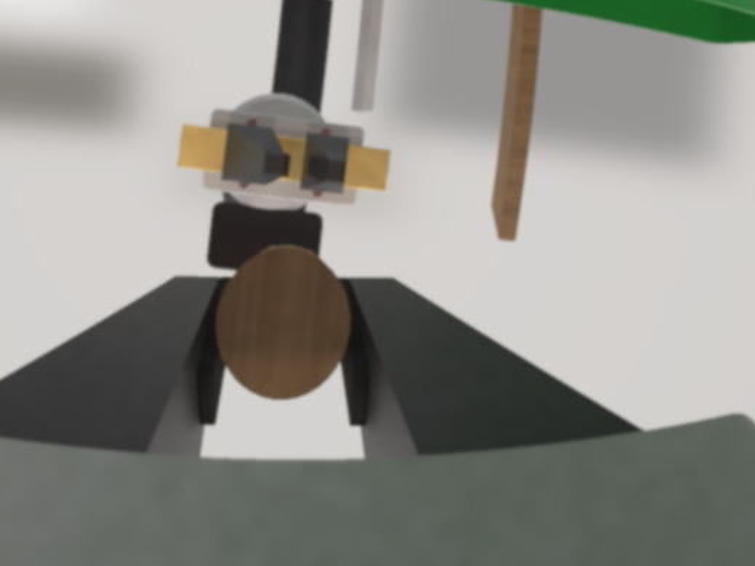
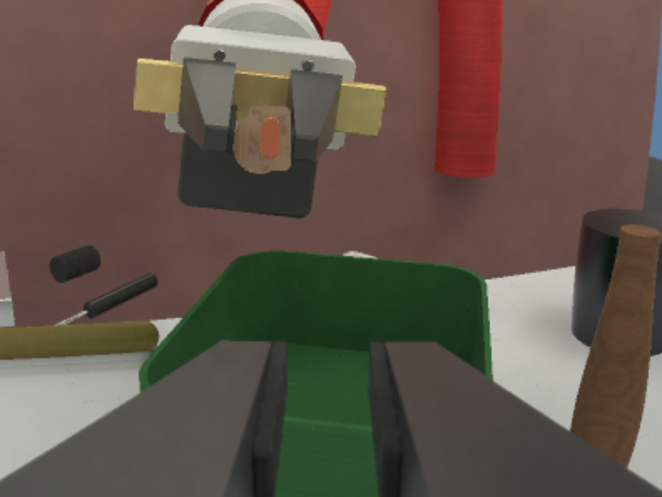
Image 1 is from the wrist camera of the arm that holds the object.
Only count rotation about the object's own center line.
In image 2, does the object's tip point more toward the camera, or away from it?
toward
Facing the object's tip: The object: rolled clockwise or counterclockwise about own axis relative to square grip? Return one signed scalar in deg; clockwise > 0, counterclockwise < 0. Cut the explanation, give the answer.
-6
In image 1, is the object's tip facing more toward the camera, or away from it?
away
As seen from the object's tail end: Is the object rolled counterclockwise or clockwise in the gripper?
clockwise
